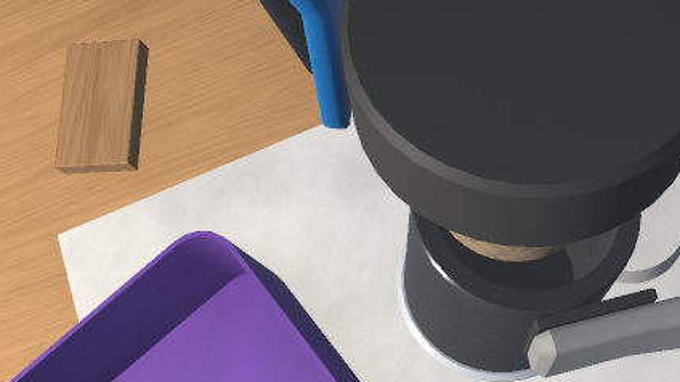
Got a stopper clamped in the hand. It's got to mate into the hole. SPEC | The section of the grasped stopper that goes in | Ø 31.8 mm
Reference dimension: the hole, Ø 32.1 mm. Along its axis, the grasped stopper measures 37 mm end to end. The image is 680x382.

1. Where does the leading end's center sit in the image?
(514, 188)

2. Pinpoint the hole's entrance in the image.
(527, 202)

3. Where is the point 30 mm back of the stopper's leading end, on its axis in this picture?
(529, 59)

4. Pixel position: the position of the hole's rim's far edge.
(554, 124)

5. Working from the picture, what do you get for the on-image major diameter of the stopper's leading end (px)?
161 px

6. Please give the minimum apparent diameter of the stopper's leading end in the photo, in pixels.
141 px

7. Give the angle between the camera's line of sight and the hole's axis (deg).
28.0 degrees

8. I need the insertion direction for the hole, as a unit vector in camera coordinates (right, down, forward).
[-0.09, 0.26, 0.96]

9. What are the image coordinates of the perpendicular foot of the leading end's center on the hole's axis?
(542, 161)

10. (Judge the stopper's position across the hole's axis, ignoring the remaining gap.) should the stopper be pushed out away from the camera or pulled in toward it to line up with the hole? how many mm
pushed out away from the camera, 5.9 mm

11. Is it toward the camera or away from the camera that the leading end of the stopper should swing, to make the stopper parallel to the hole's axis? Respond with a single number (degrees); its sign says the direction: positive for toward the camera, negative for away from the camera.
-1.4

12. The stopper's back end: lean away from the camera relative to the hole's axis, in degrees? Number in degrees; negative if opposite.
1.4

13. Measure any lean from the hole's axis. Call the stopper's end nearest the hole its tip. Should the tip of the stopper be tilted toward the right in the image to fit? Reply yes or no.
no

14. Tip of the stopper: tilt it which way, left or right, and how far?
5.9° to the left

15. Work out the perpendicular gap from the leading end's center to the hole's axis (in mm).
6.5 mm
